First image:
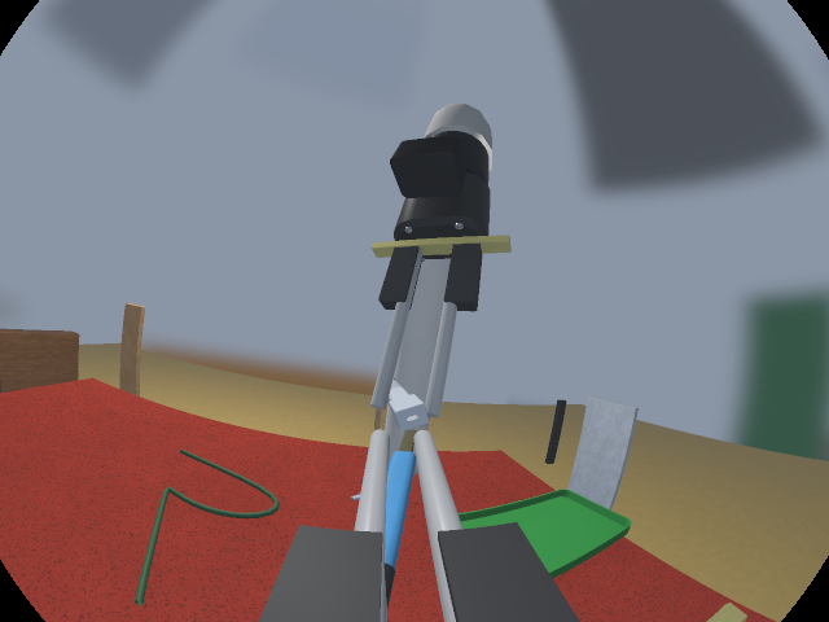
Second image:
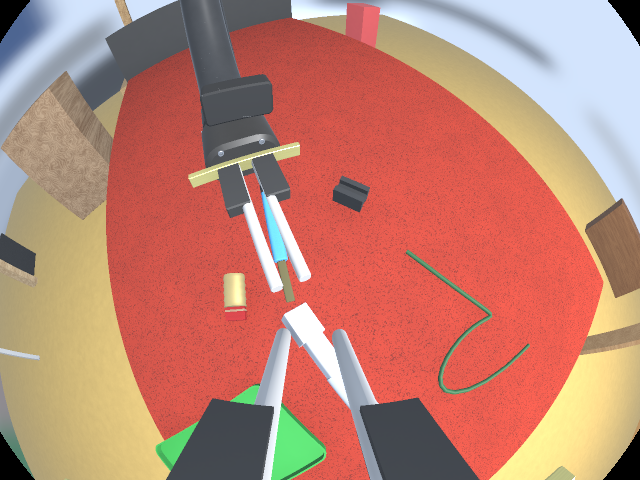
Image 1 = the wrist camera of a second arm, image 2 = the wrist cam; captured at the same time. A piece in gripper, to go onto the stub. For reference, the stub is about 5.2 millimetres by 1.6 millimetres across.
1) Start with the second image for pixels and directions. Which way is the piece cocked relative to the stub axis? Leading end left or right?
left
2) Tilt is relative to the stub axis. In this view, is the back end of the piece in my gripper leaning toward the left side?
No
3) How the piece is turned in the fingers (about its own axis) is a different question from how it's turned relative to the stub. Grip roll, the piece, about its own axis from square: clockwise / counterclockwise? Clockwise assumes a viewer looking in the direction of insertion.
clockwise
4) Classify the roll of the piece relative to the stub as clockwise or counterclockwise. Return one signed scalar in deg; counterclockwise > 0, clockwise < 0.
-16
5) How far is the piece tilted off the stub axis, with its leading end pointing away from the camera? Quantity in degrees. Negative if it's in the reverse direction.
-1
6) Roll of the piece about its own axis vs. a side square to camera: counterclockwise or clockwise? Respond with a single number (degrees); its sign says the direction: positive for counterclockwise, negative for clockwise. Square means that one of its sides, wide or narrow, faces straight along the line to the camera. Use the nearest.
-20
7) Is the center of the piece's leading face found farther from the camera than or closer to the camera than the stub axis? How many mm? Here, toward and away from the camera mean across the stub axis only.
4.0 mm closer
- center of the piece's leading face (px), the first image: (412, 417)
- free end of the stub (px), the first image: (411, 431)
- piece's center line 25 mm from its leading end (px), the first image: (401, 403)
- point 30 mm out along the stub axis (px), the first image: (416, 410)
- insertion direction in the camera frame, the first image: [-0.09, -0.03, -1.00]
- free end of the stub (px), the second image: (290, 301)
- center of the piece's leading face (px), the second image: (293, 311)
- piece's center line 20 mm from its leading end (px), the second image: (314, 342)
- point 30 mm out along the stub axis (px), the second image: (304, 353)
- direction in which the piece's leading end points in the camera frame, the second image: [-0.58, -0.73, 0.37]
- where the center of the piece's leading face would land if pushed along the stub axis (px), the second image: (290, 299)
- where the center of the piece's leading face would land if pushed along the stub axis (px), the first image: (411, 422)
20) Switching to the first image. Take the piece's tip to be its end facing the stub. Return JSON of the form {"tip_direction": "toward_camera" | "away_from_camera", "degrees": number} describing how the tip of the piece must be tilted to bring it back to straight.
{"tip_direction": "away_from_camera", "degrees": 5}
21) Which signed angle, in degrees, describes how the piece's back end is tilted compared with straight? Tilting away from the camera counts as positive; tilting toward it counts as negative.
+5°
